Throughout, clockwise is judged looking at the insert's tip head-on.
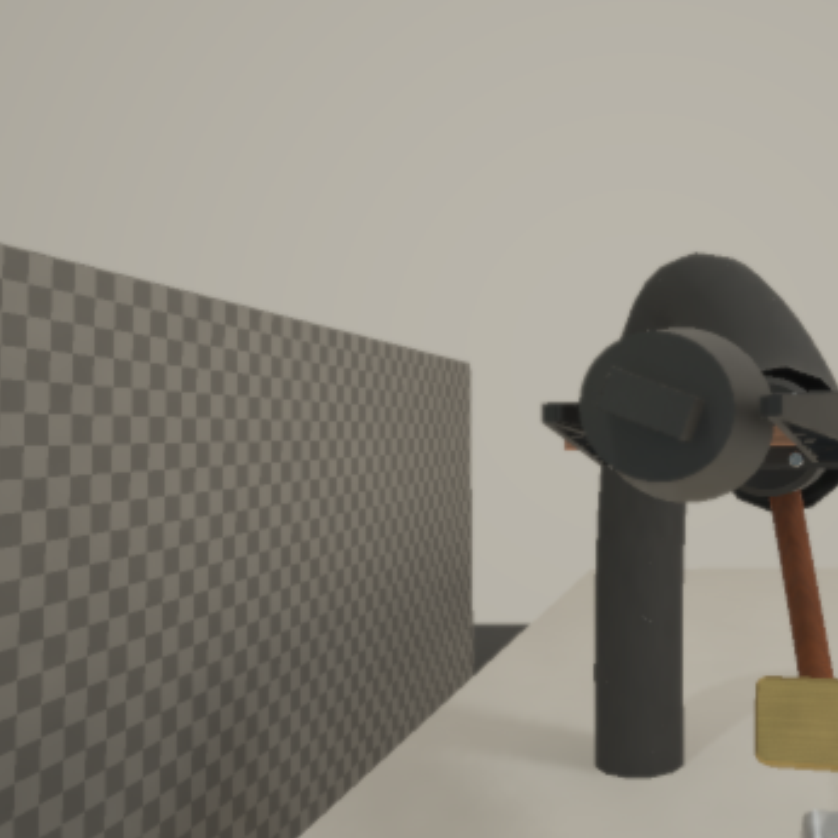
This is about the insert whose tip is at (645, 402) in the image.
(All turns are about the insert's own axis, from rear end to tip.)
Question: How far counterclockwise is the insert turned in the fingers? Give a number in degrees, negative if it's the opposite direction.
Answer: -21
